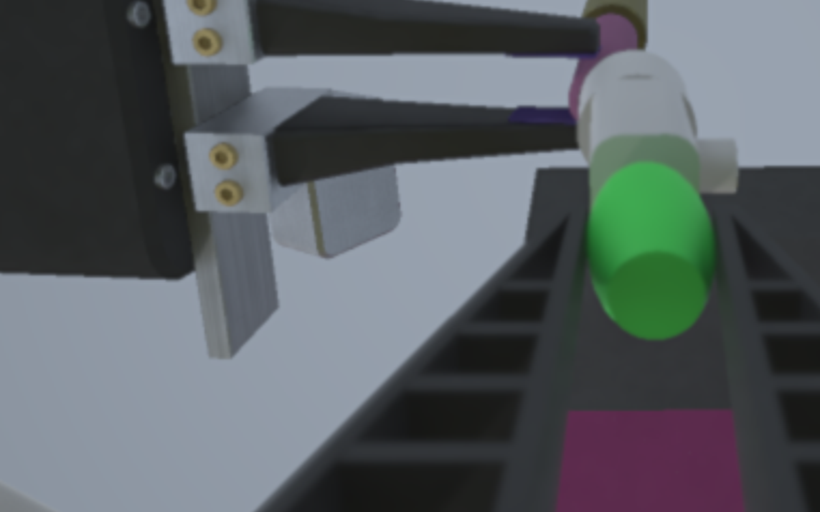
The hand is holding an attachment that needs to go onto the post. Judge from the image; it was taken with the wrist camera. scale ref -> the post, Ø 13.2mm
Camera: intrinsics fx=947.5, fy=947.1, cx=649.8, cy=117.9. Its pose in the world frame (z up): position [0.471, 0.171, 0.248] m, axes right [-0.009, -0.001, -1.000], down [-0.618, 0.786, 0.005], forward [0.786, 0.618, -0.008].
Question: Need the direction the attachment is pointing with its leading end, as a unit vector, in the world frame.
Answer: [0.93, 0.35, 0.04]

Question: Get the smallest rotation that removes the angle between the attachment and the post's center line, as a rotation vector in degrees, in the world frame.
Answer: [-1, 3, 0]

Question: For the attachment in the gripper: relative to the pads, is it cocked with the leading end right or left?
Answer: Left

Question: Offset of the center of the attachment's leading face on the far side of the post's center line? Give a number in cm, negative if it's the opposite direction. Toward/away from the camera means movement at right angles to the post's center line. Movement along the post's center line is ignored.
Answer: -0.08

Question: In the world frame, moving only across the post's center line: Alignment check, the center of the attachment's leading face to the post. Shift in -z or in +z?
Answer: +z

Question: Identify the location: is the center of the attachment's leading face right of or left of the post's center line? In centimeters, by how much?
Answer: Right, 0.67 cm

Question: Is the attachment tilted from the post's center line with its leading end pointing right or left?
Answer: Left

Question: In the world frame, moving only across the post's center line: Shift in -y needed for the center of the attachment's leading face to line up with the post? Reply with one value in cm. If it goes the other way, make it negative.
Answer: 0.00

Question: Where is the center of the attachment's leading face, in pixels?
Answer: (634, 102)

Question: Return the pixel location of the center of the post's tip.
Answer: (600, 101)

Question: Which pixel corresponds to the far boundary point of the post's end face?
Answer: (597, 123)

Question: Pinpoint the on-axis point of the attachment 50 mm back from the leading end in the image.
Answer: (645, 198)

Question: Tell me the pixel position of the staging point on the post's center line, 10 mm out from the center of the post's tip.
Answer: (597, 116)

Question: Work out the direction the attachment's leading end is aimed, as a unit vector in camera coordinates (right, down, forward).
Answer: [-0.05, -0.30, 0.95]

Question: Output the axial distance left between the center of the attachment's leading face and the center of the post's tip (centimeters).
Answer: 0.07 cm

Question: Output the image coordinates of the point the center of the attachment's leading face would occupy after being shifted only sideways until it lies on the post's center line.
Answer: (600, 102)

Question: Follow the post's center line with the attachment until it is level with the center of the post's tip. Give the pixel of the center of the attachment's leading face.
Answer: (634, 101)
